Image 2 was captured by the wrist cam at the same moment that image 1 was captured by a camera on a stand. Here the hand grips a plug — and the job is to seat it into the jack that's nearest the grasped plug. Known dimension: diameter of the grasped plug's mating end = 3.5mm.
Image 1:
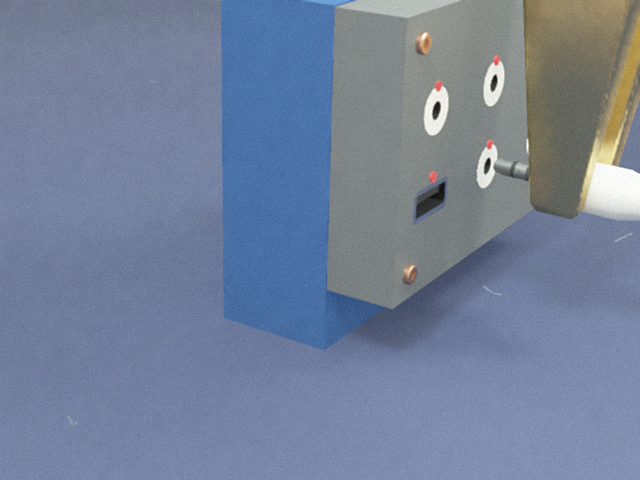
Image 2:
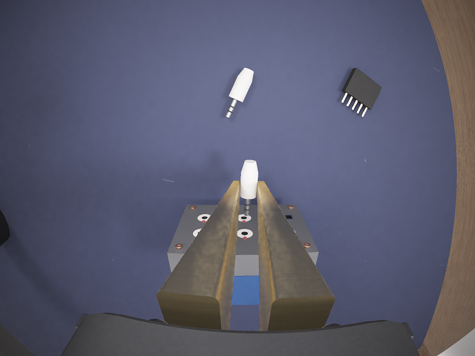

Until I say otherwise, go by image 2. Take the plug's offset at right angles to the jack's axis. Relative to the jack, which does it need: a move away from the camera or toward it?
away

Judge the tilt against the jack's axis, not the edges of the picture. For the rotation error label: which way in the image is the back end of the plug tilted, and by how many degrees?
Right, 3°

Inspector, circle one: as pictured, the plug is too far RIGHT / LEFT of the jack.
Right
